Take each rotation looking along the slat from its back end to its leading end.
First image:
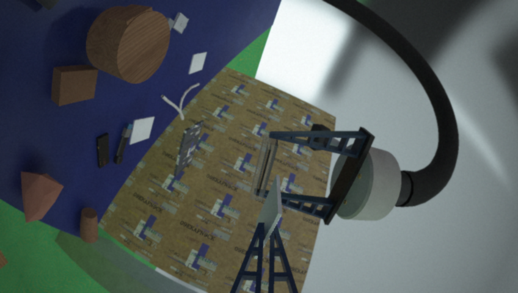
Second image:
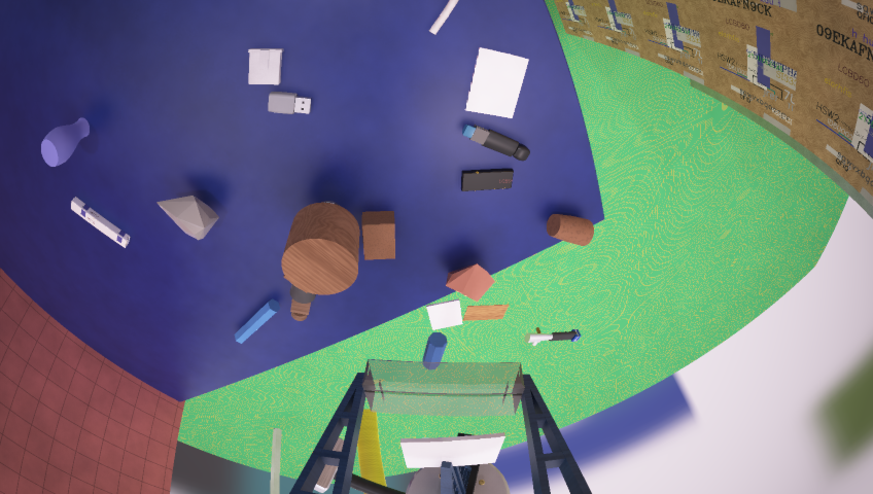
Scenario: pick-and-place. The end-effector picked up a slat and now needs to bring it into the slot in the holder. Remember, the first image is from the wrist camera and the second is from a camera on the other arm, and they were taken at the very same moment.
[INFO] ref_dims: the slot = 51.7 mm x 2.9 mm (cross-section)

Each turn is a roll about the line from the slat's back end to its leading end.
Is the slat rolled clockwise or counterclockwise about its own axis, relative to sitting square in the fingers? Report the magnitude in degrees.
17° clockwise
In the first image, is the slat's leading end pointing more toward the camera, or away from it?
away
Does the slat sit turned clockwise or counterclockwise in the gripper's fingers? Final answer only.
clockwise
